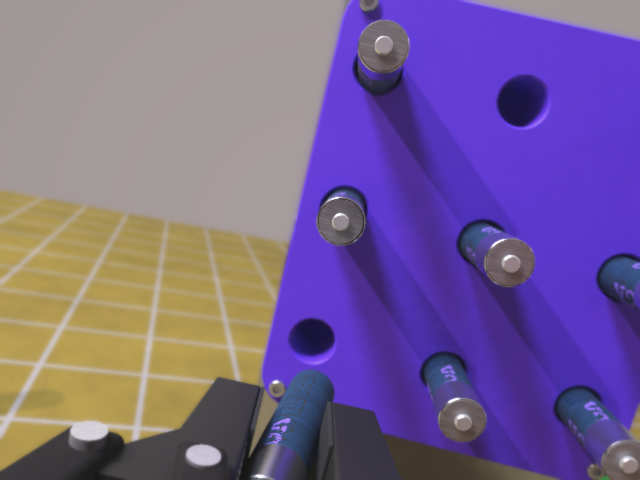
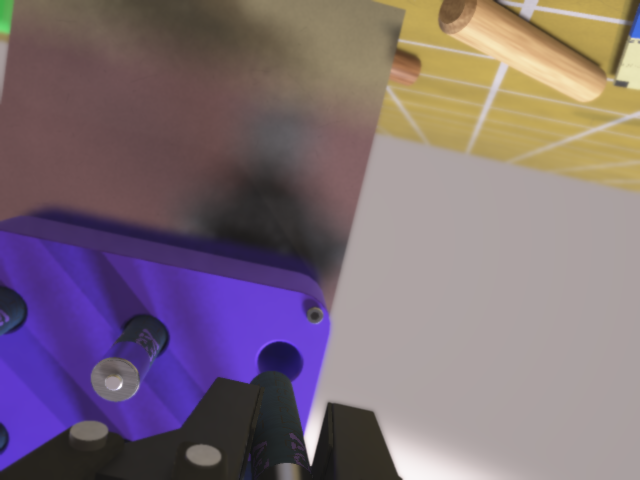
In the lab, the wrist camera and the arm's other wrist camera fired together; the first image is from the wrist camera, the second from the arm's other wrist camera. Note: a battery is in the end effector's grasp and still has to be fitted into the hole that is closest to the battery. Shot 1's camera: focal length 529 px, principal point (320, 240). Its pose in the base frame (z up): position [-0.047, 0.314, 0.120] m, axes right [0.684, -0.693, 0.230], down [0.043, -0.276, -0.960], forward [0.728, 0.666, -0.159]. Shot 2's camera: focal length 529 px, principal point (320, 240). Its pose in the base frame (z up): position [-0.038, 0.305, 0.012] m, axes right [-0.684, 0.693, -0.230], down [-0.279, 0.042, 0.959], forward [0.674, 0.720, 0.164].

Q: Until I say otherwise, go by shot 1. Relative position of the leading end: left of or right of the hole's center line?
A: Right

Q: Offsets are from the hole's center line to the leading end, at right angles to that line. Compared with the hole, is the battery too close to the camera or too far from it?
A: Too far

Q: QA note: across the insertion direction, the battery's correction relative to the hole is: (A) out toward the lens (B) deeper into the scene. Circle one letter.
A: A

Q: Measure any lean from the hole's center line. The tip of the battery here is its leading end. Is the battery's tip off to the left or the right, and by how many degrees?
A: The right, 5°

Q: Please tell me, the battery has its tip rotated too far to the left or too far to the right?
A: Too far to the right.
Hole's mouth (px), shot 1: (312, 341)
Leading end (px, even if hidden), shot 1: (312, 391)
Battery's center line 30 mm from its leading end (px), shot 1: (282, 460)
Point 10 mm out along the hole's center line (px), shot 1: (308, 354)
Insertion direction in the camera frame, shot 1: [0.08, -0.15, 0.99]
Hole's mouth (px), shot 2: (279, 362)
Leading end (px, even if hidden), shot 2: (270, 391)
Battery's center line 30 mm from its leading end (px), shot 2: (281, 474)
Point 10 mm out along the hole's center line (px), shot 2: (279, 378)
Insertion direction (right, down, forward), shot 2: [-0.08, -0.19, 0.98]
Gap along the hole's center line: 23.7 mm
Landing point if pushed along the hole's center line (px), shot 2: (271, 350)
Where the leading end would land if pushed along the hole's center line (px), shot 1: (319, 353)

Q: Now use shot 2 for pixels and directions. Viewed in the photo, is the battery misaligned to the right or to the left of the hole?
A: Left

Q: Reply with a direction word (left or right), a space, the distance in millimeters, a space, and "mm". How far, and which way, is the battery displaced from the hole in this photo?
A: left 2.2 mm
